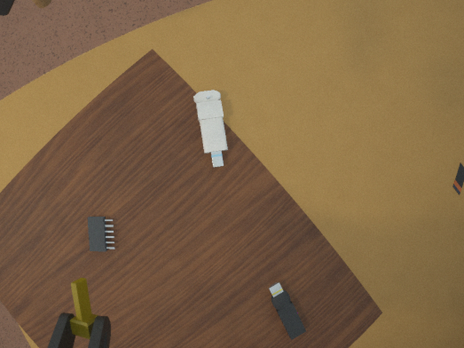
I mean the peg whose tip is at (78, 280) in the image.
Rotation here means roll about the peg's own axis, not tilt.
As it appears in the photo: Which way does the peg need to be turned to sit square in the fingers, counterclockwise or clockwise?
Counterclockwise
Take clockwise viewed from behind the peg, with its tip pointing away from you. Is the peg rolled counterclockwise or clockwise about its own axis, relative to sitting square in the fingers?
Counterclockwise
